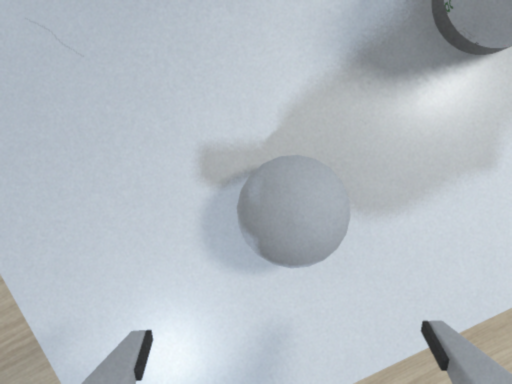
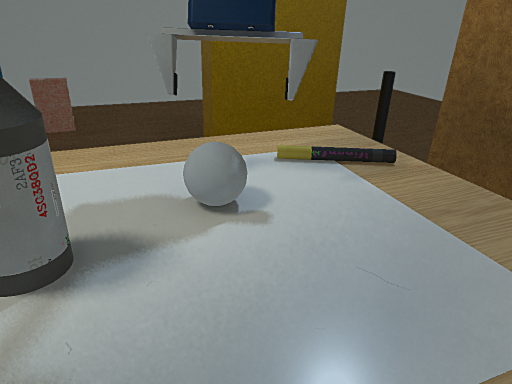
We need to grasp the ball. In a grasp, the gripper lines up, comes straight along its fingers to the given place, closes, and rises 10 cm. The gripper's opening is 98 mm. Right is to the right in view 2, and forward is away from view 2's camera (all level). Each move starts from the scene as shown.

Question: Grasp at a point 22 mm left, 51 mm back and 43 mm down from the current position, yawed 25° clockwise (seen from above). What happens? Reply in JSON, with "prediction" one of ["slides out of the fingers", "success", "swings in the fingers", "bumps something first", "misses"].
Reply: {"prediction": "slides out of the fingers"}

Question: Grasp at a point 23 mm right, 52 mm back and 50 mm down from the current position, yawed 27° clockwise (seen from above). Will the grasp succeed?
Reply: No

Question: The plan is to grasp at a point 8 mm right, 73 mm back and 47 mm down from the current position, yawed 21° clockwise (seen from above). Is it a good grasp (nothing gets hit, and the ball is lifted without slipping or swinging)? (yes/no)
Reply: no

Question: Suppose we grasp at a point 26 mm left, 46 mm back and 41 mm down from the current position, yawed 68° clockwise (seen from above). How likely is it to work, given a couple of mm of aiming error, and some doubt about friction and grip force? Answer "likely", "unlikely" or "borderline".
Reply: unlikely

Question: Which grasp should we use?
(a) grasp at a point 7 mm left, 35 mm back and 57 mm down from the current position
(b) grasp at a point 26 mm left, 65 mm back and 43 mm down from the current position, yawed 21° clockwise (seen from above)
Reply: (a)

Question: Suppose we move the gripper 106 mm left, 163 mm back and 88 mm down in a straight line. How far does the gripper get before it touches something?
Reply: About 145 mm

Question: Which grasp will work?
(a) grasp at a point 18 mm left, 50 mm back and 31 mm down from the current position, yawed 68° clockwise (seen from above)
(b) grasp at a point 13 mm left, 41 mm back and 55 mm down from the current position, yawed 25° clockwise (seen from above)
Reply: (b)
